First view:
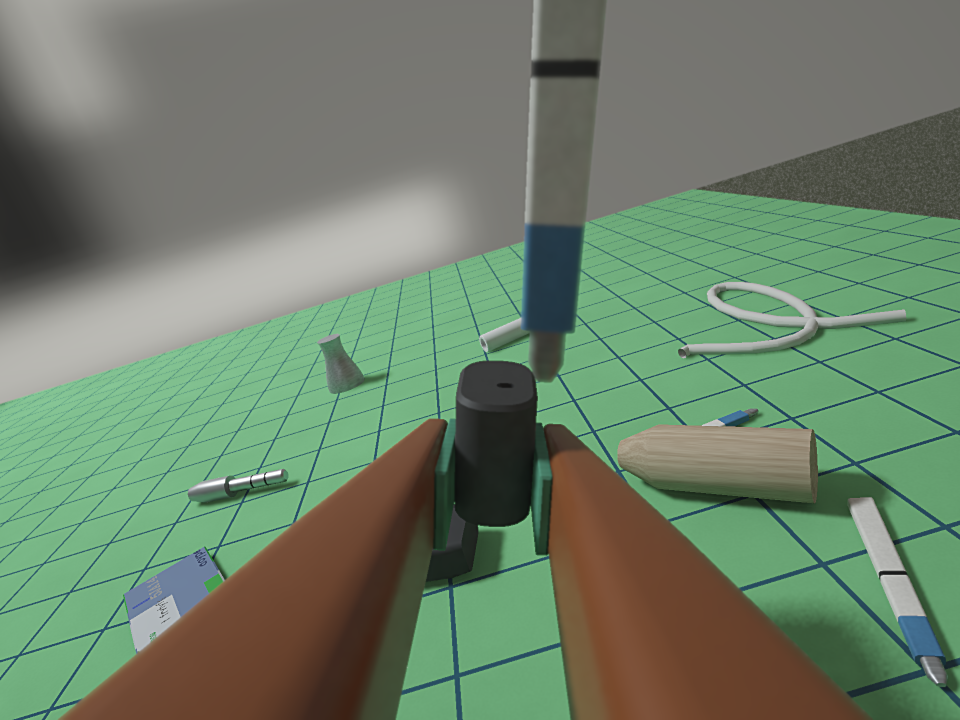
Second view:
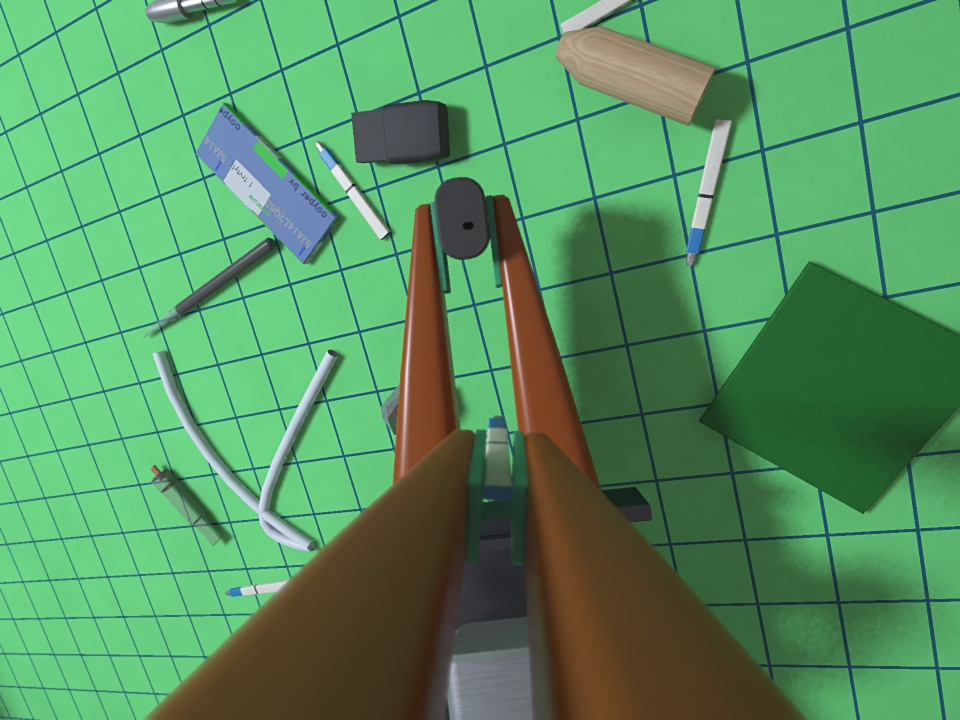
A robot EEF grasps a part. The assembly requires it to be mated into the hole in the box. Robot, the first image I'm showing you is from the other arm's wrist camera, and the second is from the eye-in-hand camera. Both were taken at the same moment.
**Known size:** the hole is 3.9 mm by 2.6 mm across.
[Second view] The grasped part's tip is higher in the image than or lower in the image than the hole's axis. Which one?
Lower
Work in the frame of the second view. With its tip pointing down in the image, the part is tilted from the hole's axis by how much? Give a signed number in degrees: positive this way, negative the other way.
1.1
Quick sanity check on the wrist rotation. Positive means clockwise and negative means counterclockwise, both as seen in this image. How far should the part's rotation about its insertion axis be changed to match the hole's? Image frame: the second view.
-8.4°
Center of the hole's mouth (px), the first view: [505, 385]
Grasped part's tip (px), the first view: [544, 380]
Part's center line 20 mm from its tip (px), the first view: [558, 174]
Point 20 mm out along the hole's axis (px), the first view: [509, 294]
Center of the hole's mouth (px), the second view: [468, 225]
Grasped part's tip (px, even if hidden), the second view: [497, 417]
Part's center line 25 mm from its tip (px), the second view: [497, 443]
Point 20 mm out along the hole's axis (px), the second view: [465, 224]
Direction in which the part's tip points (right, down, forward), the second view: [0.03, -0.18, 0.98]
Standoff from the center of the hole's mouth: 26 mm
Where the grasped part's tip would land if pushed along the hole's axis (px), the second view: [496, 395]
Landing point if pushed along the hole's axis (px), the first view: [530, 583]
